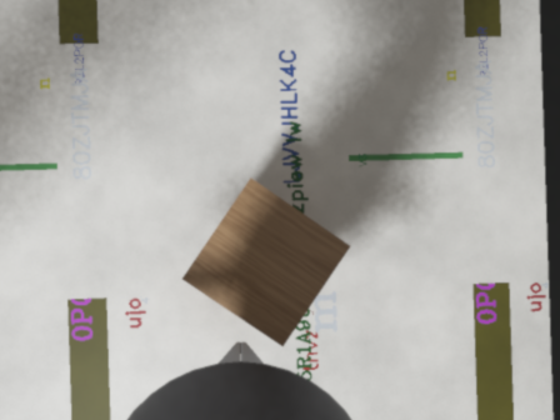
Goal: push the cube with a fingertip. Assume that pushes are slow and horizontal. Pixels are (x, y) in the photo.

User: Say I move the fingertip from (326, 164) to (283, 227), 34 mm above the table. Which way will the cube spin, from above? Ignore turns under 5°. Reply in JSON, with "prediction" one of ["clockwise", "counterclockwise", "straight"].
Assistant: {"prediction": "straight"}
